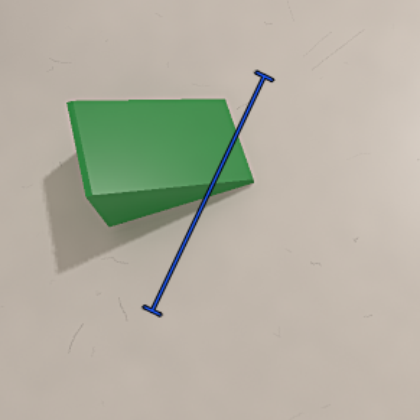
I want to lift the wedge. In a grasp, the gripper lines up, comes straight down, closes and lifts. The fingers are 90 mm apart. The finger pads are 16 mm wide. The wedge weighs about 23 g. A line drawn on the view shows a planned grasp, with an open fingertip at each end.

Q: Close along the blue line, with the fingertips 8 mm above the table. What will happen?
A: It slips out of the fingers as they lift.
